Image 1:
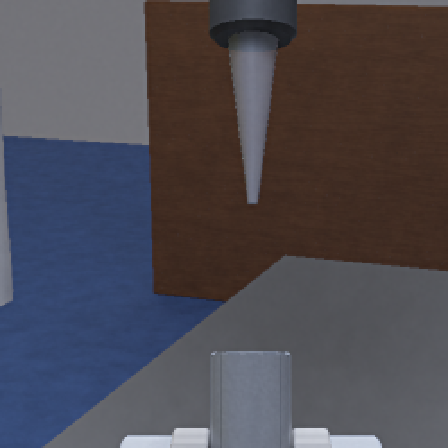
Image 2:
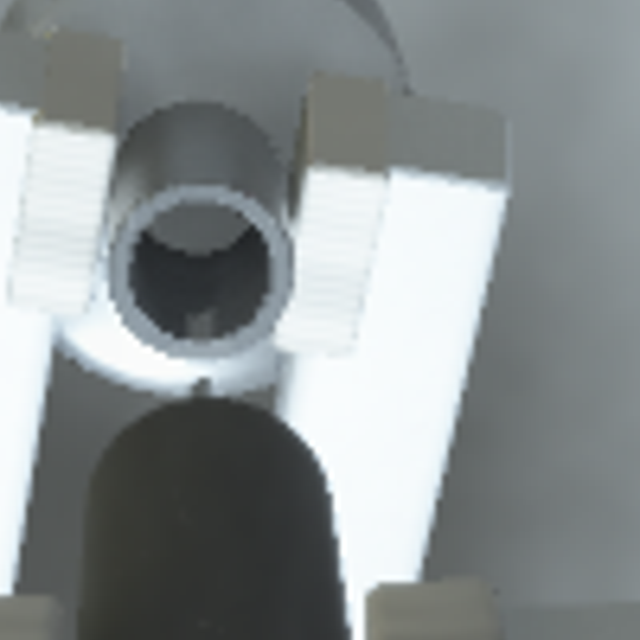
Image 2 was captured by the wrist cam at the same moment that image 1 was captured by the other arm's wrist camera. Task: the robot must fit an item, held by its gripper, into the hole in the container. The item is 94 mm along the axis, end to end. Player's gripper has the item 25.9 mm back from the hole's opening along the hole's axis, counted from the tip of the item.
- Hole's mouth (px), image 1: (250, 353)
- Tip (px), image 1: (252, 203)
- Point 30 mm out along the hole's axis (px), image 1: (250, 181)
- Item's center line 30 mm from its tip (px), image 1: (252, 29)
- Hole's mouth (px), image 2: (200, 271)
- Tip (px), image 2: (204, 389)
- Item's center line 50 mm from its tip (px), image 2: (213, 626)
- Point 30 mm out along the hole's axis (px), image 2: (204, 379)
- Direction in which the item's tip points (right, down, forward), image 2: [-0.02, -0.28, 0.96]
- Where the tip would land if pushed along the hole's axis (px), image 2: (201, 295)
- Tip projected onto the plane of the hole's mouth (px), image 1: (252, 352)
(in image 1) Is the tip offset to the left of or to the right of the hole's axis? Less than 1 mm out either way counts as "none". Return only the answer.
none
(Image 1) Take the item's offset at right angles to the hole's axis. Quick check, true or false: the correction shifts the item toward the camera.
False
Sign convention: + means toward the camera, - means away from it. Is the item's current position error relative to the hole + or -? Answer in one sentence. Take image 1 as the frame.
The error is +.
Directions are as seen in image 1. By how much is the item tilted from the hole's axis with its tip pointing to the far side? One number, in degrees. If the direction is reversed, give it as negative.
-0.1
